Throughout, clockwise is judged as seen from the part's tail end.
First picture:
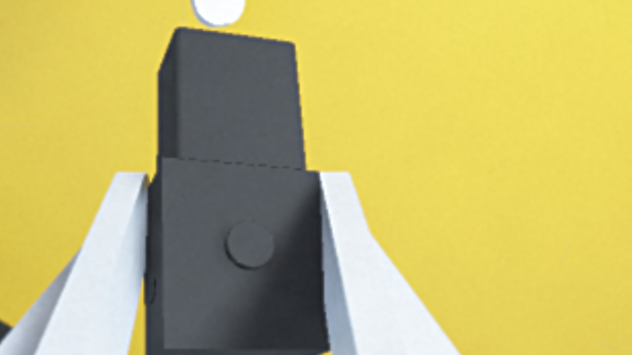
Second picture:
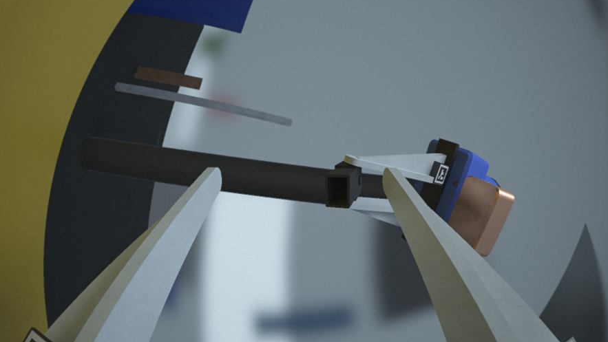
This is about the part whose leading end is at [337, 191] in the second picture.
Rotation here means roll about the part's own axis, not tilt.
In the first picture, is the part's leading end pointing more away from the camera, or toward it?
Away
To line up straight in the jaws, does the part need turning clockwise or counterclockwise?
Counterclockwise
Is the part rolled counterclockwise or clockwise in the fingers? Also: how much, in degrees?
18° clockwise
